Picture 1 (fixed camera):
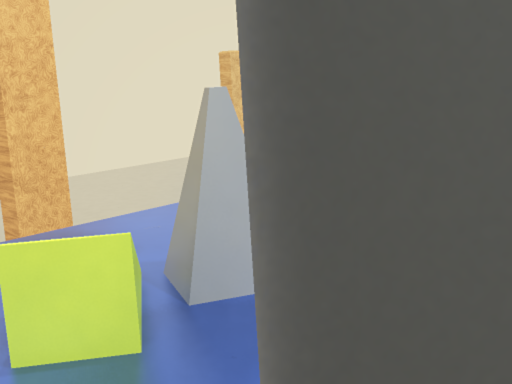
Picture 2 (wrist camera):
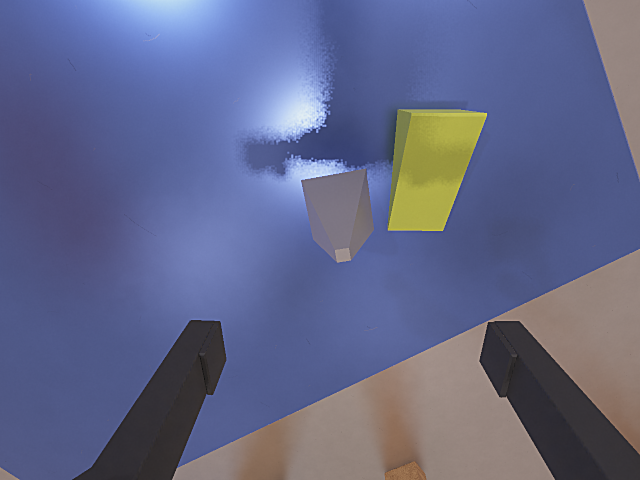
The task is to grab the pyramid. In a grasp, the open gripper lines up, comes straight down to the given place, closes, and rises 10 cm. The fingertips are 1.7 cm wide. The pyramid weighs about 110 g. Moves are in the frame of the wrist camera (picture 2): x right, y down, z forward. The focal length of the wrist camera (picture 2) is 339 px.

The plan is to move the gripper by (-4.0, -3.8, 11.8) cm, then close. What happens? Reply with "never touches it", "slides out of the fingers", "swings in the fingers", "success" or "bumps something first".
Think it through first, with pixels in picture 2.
Open fingertips: (214, 234) and (341, 233)
Their height above the table: 7.3 cm
Way in: a finger hits the pyramid at (343, 261).
Answer: bumps something first

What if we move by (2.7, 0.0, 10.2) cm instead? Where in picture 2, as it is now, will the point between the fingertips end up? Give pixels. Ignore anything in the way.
(379, 293)

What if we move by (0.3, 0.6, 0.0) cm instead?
(360, 357)

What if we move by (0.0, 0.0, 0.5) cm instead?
(351, 336)

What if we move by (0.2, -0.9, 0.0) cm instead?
(359, 314)

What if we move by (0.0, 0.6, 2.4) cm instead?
(346, 338)

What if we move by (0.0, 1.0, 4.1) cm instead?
(343, 336)
